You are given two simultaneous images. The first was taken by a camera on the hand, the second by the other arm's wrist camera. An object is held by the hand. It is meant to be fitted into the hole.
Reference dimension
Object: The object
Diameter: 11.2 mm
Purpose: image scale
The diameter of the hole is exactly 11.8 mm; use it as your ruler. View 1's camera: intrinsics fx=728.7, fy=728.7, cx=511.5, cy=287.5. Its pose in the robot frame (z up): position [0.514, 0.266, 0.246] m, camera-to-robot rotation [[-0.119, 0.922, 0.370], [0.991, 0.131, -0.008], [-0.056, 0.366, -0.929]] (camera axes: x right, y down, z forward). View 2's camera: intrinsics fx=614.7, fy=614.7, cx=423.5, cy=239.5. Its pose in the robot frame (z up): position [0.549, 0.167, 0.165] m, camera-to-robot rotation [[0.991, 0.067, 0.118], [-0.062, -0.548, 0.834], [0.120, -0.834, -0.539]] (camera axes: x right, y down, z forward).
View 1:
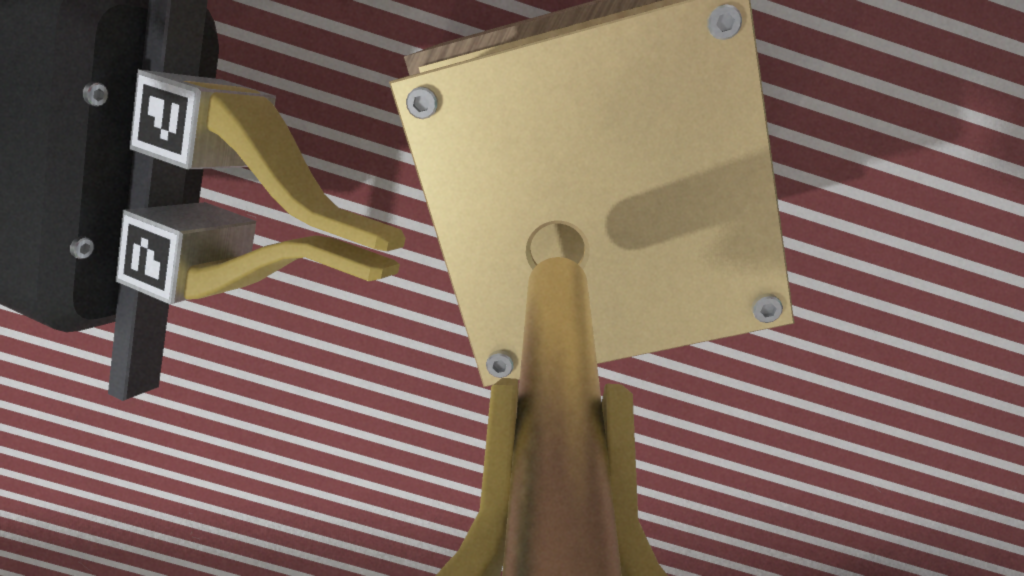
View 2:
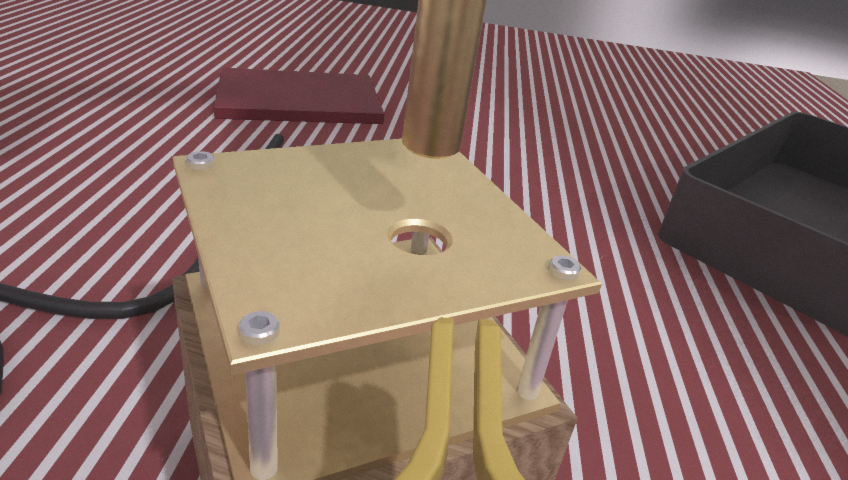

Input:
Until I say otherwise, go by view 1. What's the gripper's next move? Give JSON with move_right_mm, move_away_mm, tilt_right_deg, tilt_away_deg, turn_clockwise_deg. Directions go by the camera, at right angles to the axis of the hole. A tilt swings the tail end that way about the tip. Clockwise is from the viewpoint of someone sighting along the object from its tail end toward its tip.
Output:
{"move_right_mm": 0.0, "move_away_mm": 0.3, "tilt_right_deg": 0, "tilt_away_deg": -1, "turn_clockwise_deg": 0}
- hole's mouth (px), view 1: [557, 251]
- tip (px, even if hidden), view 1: [557, 283]
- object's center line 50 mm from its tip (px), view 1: [559, 430]
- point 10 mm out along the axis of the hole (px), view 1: [557, 267]
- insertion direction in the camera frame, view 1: [0.06, -0.37, 0.93]
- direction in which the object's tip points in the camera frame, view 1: [0.05, -0.37, 0.93]
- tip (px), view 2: [430, 147]
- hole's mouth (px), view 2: [419, 236]
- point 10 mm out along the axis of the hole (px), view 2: [425, 193]
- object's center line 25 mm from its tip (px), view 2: [450, 10]
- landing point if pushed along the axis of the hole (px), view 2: [418, 236]
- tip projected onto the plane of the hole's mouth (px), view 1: [557, 250]

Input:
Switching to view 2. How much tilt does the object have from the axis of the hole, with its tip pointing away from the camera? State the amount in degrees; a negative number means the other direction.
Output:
-0.3

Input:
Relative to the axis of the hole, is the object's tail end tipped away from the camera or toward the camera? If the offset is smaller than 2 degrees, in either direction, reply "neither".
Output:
neither
